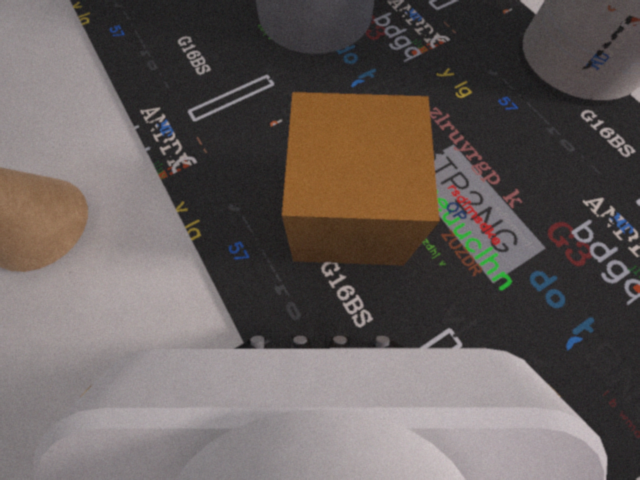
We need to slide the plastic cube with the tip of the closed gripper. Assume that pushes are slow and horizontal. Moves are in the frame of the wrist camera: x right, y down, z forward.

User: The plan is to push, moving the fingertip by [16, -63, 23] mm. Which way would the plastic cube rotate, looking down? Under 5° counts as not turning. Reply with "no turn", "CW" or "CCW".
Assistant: no turn

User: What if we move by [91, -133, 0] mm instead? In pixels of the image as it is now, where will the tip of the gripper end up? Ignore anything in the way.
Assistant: [536, 17]

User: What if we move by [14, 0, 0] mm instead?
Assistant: [353, 336]

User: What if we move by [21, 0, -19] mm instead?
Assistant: [379, 351]
